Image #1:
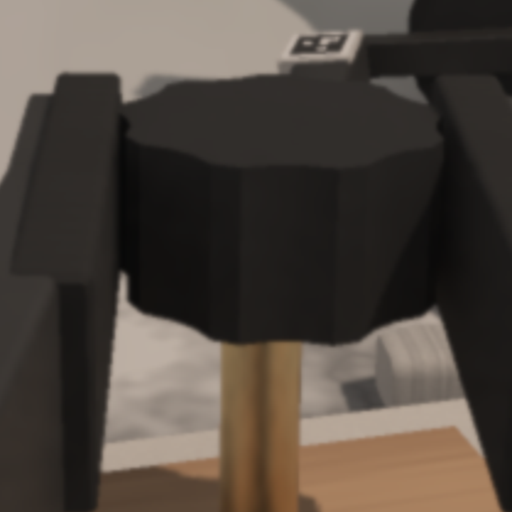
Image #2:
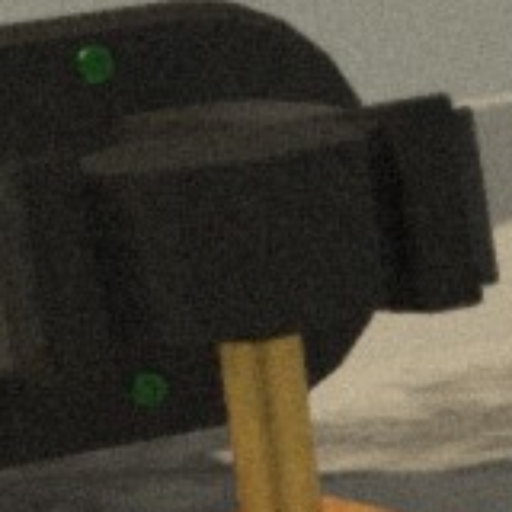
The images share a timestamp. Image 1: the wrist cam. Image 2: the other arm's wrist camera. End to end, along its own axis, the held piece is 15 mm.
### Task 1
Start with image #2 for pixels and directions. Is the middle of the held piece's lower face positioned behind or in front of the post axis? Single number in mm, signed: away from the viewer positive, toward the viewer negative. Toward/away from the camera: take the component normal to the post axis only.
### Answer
0.4
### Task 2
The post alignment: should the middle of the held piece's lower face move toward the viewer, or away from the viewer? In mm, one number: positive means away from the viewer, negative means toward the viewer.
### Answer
-0.4
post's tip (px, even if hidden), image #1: (262, 298)
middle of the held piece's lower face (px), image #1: (277, 278)
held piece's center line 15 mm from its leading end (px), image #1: (281, 121)
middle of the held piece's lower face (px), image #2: (239, 310)
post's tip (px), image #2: (259, 335)
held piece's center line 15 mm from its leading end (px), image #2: (219, 151)
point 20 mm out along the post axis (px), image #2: (231, 122)
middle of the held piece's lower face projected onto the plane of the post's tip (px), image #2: (242, 336)
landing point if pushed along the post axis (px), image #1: (277, 302)
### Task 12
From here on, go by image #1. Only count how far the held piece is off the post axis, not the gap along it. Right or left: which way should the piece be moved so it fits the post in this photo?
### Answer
left
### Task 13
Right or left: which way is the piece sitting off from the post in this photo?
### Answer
right
